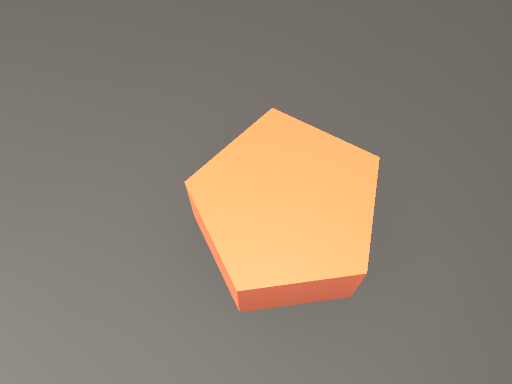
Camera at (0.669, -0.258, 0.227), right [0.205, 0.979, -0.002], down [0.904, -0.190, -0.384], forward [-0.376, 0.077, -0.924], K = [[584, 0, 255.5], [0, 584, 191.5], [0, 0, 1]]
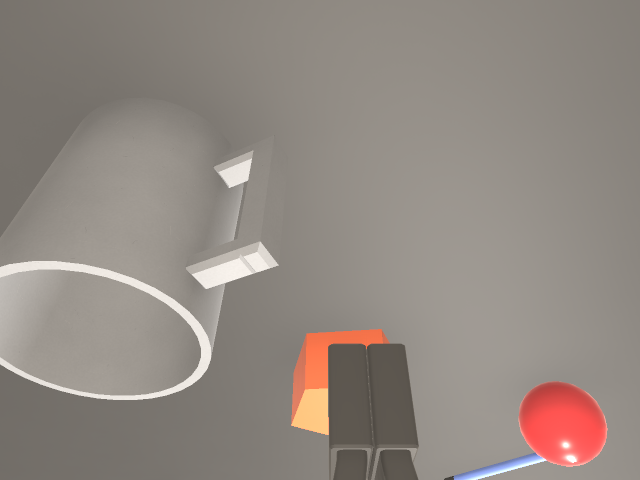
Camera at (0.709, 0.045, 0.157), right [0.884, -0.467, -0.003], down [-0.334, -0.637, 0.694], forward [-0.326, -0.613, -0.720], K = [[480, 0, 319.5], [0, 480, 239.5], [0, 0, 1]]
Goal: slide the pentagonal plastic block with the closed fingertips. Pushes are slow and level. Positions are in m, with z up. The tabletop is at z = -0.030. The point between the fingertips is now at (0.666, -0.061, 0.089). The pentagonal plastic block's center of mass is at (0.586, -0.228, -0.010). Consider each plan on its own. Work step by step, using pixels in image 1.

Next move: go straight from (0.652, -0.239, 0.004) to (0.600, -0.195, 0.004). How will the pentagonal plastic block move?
Center of mass: (285, 216)
Path: (298, 375) to (374, 219)
Looking along the push, its line passes 0.034 m right of the center of mass.
Pushing on the right turns it counterclockwise.
Answer: It slides, and turns counterclockwise by about 40° (seen from above).

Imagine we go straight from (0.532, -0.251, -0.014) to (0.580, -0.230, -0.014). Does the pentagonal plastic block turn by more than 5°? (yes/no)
Center of mass: (285, 216)
Path: (212, 122) to (277, 208)
The line of the push goes through the center of mass.
That leaves almost no lever to turn it.
Answer: no
